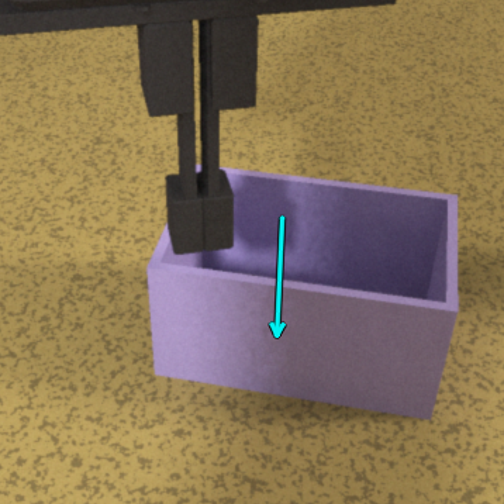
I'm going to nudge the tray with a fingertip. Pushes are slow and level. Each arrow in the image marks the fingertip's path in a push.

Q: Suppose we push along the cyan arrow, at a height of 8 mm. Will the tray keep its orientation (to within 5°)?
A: No
